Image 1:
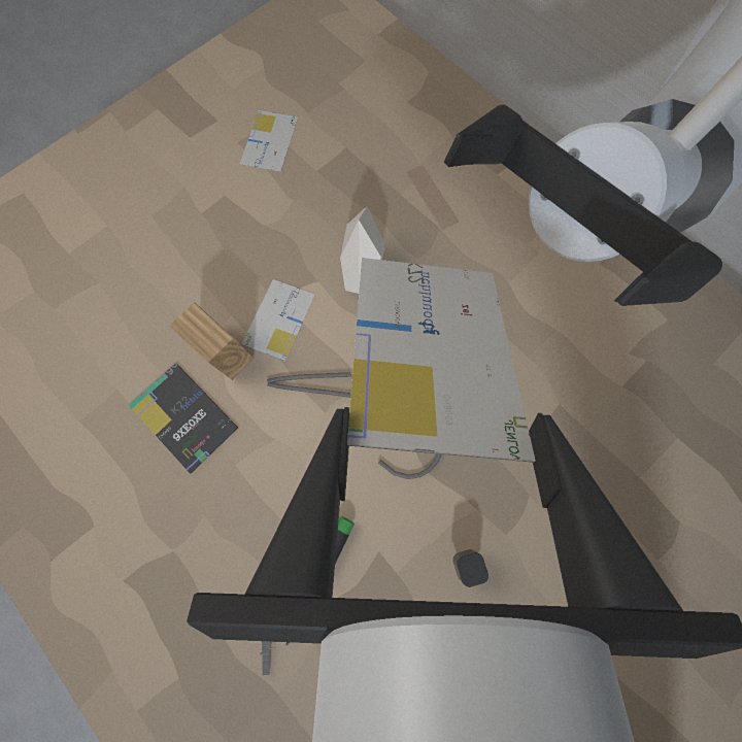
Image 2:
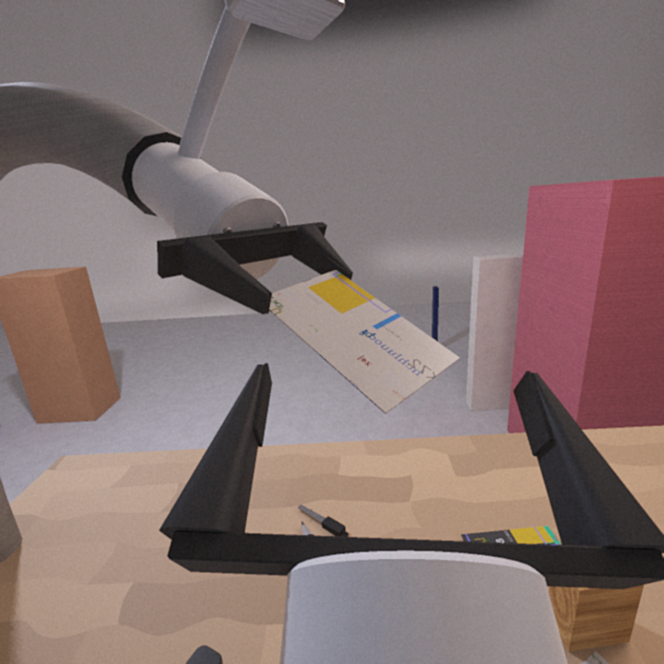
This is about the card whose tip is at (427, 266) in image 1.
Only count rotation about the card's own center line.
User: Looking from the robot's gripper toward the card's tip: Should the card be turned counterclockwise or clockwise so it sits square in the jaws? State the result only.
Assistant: Counterclockwise

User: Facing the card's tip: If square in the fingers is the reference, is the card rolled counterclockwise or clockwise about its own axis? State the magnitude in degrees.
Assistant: 6.5 degrees counterclockwise

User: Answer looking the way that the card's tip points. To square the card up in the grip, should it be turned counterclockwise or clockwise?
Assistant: Counterclockwise

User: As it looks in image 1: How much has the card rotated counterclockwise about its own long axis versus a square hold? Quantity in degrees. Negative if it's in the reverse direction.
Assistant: -6.5
